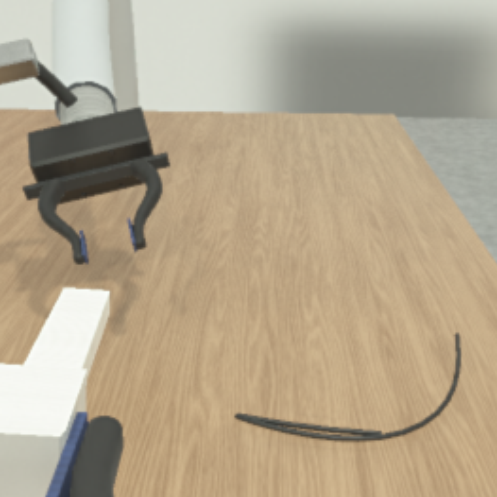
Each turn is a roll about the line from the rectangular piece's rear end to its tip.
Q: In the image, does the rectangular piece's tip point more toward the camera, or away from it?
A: away
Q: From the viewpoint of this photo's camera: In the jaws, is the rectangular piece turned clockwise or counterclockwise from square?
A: clockwise
